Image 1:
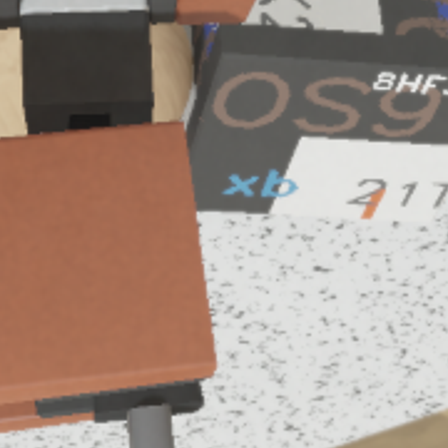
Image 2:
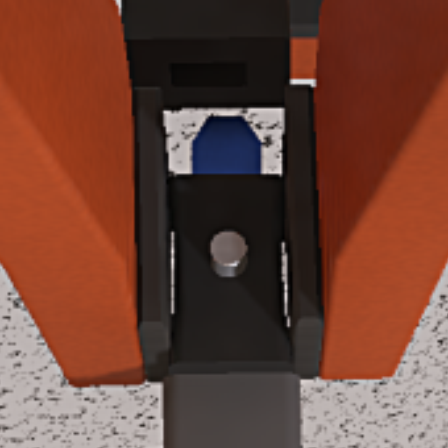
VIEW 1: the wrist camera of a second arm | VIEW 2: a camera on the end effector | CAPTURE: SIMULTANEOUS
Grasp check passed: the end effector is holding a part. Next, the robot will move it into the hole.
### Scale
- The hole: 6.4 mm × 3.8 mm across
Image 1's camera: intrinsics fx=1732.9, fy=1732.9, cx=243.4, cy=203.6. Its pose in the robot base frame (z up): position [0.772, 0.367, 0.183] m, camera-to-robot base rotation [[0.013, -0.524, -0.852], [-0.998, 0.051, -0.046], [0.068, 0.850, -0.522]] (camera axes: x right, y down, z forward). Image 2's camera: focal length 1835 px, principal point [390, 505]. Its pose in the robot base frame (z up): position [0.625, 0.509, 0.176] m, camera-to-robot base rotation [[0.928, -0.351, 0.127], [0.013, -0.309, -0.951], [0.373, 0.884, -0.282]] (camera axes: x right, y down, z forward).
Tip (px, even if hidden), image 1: [119, 149]
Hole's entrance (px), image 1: [89, 124]
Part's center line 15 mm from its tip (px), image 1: [137, 316]
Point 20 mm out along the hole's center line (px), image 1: [98, 345]
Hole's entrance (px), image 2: [208, 74]
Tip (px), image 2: [225, 119]
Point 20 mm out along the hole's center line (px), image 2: [214, 291]
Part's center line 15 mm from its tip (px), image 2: [229, 284]
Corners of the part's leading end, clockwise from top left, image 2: [208, 115], [243, 115], [243, 124], [208, 124]
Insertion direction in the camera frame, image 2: [-0.05, -0.95, 0.31]
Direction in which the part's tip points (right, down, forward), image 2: [-0.04, -0.97, 0.25]
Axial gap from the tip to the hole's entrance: 2.8 mm
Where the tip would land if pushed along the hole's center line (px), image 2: [225, 90]
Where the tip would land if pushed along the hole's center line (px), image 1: [118, 119]
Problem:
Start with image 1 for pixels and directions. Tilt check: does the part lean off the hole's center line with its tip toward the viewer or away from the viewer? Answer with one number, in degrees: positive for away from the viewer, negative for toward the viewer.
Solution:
-1
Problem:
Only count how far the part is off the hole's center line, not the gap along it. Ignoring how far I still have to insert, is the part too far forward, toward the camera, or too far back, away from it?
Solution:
It's too far forward.
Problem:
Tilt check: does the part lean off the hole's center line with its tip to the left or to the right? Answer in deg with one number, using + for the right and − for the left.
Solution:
-3
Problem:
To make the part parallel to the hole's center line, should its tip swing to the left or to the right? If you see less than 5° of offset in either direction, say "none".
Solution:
none
